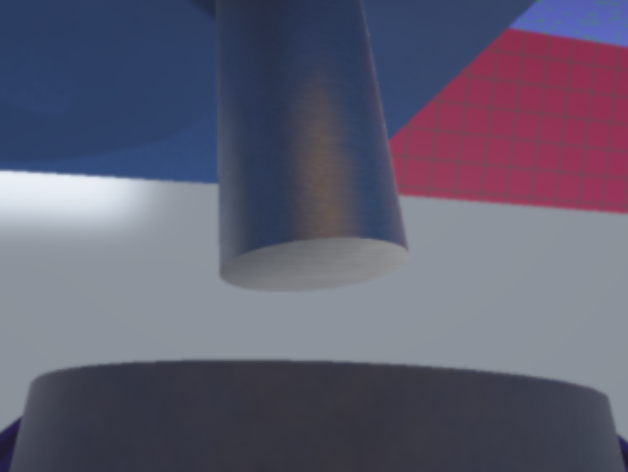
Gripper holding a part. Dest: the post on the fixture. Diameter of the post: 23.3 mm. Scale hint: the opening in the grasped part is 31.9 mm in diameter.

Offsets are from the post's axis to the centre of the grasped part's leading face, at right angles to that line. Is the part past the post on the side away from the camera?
Yes
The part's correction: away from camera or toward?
Toward the camera.
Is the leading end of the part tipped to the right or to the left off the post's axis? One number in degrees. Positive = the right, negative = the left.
6
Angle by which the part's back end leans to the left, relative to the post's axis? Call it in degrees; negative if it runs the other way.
6
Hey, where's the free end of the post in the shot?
(314, 267)
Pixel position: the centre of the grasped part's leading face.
(314, 398)
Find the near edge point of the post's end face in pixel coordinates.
(312, 239)
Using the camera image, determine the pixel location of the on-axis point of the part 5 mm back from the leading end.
(314, 448)
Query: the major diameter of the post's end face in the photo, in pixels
190
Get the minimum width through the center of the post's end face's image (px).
51
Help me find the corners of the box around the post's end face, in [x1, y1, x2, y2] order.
[219, 237, 408, 291]
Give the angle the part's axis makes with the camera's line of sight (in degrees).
85
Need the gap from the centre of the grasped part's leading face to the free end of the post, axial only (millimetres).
13
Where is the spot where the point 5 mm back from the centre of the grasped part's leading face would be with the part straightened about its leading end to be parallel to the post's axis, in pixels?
(319, 448)
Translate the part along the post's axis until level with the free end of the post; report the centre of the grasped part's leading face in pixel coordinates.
(304, 281)
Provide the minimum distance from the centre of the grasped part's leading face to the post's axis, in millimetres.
7
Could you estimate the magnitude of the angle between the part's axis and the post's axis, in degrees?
6
